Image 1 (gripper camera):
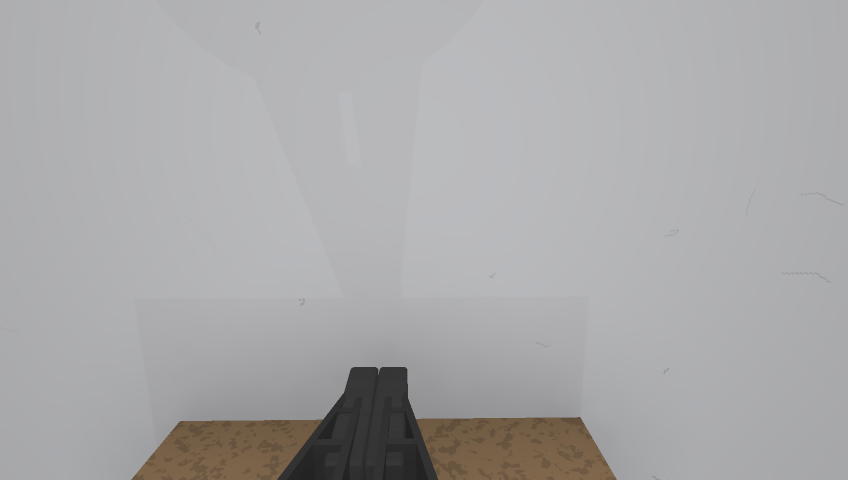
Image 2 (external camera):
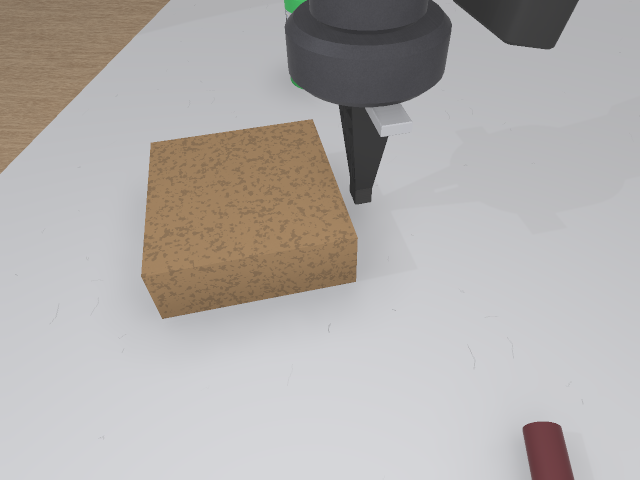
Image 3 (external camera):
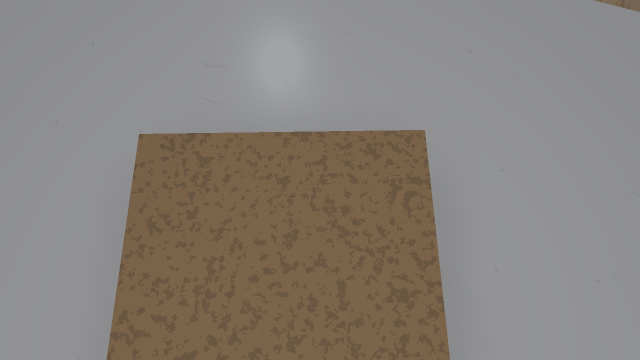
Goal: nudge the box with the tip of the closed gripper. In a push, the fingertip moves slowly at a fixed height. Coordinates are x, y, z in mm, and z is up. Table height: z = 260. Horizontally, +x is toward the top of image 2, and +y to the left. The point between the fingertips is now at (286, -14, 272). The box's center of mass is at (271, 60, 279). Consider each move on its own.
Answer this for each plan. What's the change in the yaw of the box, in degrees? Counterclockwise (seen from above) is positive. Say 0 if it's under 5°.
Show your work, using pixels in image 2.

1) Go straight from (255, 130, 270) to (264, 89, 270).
Center of mass: (246, 207)
Path: (133, 237) to (201, 225)
Looking along the push, its line passes 1 mm right of the center of mass.
That leaves almost no lever to turn it.
Answer: 0

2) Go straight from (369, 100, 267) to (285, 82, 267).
Center of mass: (246, 207)
Path: (211, 137) to (217, 207)
Looking along the push, its line passes 19 mm right of the center of mass.
Pushing on the right turns it counterclockwise.
Answer: 10

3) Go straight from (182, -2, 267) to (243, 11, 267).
Center of mass: (246, 207)
Path: (349, 337) to (323, 250)
Looking along the push, its line passes 42 mm right of the center of mass.
Pushing on the right turns it counterclockwise.
Answer: 14

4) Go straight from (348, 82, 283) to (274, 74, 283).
Center of mass: (246, 207)
Path: (227, 134) to (222, 200)
Looking along the push, its line passes 15 mm right of the center of mass.
Pushing on the right turns it counterclockwise.
Answer: 9

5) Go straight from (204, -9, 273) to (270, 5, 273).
Center of mass: (246, 207)
Path: (360, 295) to (331, 212)
Looking along the push, its line passes 53 mm right of the center of mass.
Pushing on the right turns it counterclockwise.
Answer: 28

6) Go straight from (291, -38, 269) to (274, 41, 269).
Center of mass: (246, 207)
Path: (395, 194) to (276, 214)
The line of the push goes through the center of mass.
That leaves almost no lever to turn it.
Answer: 0

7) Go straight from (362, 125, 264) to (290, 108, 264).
Center of mass: (246, 207)
Path: (180, 146) to (182, 206)
Looking along the push, its line passes 43 mm right of the center of mass.
Pushing on the right turns it counterclockwise.
Answer: 18
